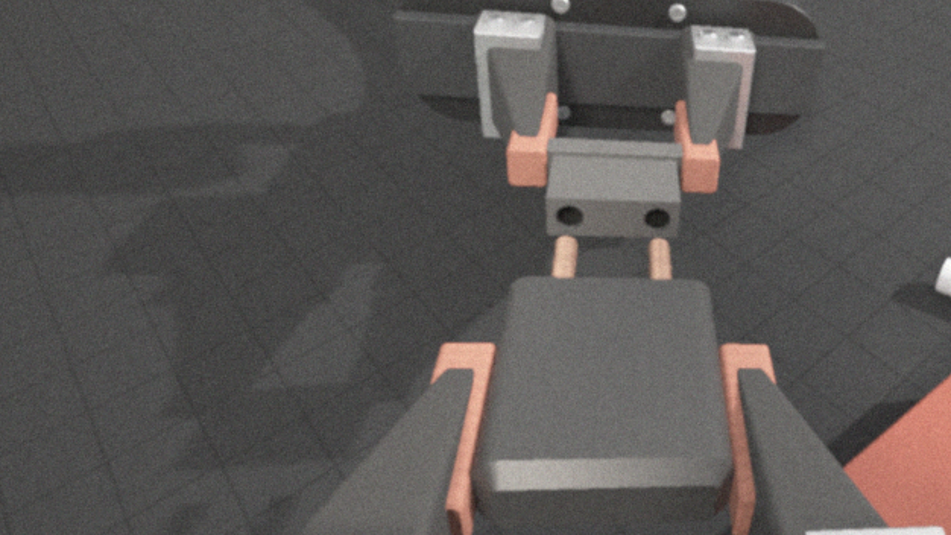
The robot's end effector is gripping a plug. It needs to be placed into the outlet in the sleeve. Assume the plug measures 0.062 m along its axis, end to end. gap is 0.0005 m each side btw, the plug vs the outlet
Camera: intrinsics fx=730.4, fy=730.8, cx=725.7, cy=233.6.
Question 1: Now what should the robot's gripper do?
It's lined up and straight, so guide it straight in.

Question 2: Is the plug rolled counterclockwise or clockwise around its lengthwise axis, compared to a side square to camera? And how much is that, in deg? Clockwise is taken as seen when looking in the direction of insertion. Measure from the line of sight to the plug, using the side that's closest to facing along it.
0°

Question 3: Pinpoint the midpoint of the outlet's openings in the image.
[613, 218]

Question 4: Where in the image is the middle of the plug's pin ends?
[612, 244]

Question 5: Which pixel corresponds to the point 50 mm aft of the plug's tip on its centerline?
[607, 438]

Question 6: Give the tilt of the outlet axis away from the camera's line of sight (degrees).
35°

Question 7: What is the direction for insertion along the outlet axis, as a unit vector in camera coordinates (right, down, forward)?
[-0.11, -0.59, 0.80]

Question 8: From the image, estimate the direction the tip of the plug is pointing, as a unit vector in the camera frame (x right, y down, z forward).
[-0.11, -0.59, 0.80]

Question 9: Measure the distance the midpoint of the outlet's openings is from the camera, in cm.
16.2 cm

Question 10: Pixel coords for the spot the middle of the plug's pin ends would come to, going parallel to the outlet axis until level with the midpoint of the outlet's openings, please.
[613, 218]

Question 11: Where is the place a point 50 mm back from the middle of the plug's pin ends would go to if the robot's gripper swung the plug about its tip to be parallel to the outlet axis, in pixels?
[607, 438]
